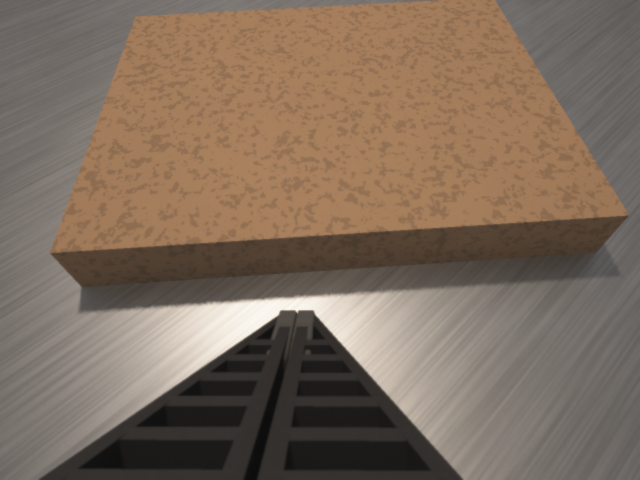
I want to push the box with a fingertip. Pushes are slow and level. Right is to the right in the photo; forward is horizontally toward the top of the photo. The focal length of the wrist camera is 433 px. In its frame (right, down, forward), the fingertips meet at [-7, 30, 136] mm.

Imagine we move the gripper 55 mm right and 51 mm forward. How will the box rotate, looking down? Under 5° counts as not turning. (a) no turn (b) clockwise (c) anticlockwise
c

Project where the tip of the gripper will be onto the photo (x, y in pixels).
[446, 207]

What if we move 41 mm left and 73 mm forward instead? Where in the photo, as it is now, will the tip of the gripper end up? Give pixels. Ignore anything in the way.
[204, 170]
